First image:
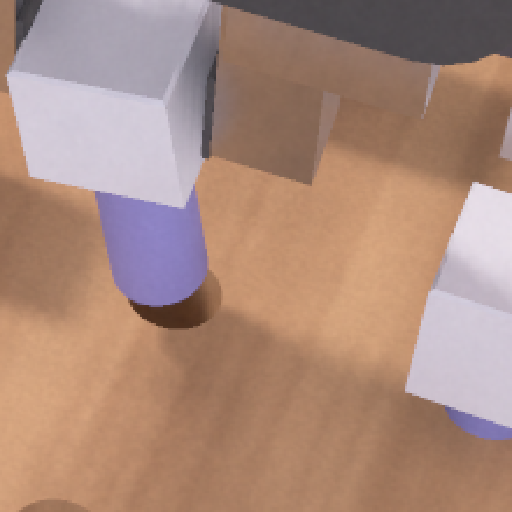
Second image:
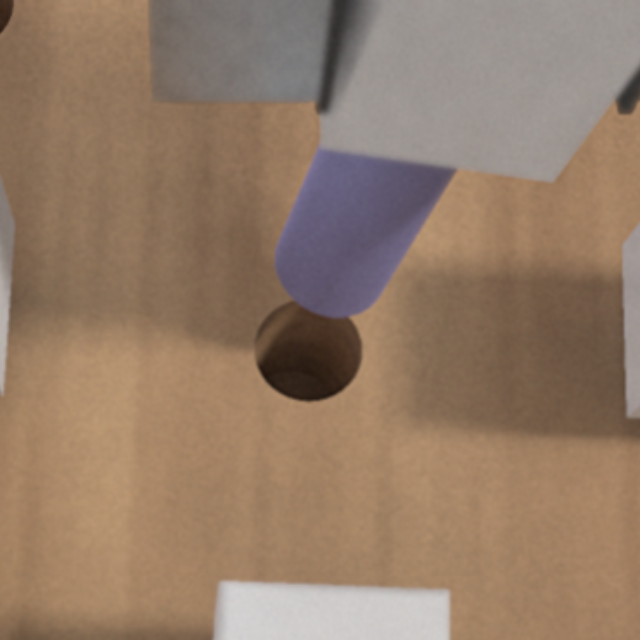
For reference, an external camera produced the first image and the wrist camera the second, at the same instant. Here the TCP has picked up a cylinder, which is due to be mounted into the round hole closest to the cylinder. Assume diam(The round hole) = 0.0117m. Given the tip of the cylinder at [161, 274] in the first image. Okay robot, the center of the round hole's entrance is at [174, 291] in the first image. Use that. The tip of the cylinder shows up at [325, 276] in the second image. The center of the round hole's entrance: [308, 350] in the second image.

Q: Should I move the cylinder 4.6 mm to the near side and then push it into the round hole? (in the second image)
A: Not yet. Swing the cylinder's back end 8° left and 10° to the near side, pivoting on its tip. Then make that move, and slide it straight in.
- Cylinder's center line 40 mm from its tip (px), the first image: [120, 61]
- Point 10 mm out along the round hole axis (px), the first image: [182, 238]
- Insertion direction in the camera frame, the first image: [-0.09, 0.68, 0.73]
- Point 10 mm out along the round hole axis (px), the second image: [319, 308]
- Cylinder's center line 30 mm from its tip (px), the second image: [444, 45]
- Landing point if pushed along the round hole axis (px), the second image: [316, 310]
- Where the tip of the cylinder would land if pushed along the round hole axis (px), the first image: [155, 316]
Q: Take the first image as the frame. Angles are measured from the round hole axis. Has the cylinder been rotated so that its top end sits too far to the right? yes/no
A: no
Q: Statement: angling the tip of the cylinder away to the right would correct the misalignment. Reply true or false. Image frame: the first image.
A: false
